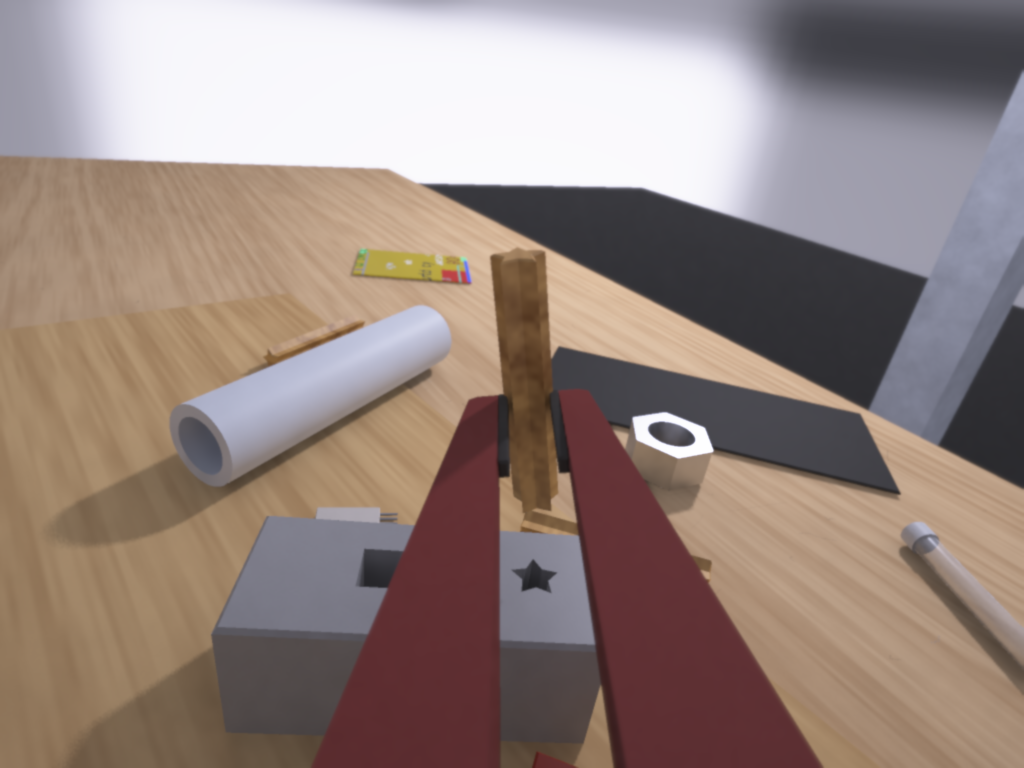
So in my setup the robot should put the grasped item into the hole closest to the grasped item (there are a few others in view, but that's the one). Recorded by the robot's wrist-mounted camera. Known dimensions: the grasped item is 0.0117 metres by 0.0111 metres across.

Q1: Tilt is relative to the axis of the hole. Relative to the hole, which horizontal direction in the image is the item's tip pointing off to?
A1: Right
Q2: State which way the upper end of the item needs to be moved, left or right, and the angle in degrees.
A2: Right, 11 degrees
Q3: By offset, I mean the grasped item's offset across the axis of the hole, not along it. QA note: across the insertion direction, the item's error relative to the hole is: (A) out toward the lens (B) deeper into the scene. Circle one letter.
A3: B
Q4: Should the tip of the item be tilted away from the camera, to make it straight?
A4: No
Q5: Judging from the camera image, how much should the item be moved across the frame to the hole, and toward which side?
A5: 3.2 mm toward the right
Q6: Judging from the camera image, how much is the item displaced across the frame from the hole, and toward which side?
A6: 3.2 mm toward the left
